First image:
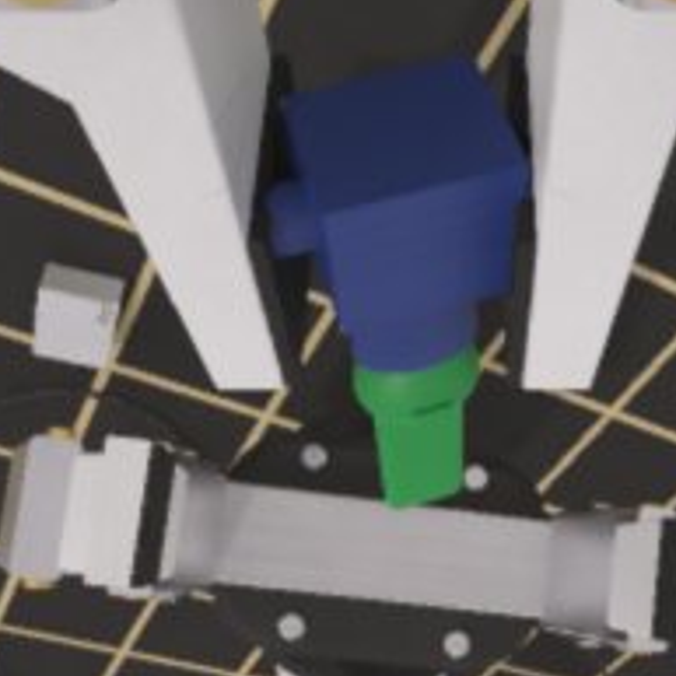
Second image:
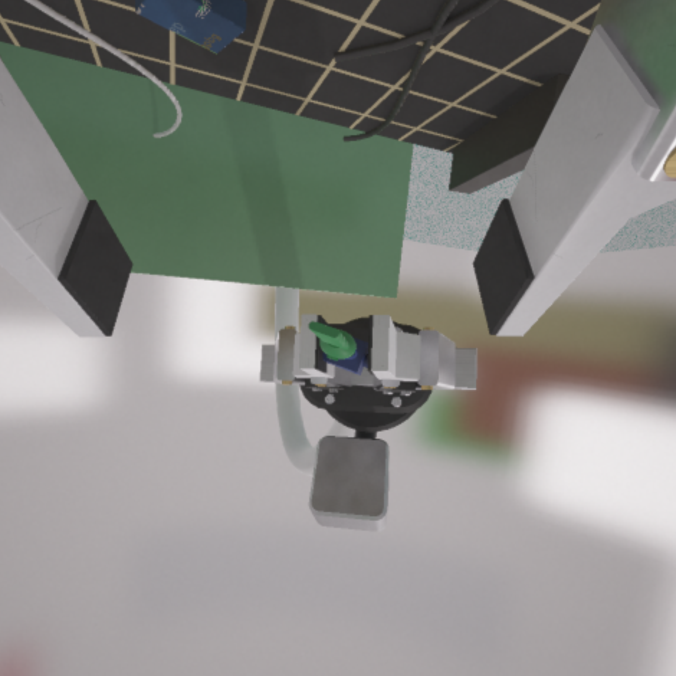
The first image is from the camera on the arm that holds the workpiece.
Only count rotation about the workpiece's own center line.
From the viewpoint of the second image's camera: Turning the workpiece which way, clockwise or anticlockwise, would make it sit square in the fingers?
Anticlockwise

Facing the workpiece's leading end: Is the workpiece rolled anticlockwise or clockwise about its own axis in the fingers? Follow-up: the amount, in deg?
Clockwise, 19°

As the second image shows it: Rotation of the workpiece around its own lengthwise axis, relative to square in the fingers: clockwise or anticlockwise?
Clockwise

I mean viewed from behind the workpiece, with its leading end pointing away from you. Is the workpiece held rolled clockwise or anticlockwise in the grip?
Anticlockwise
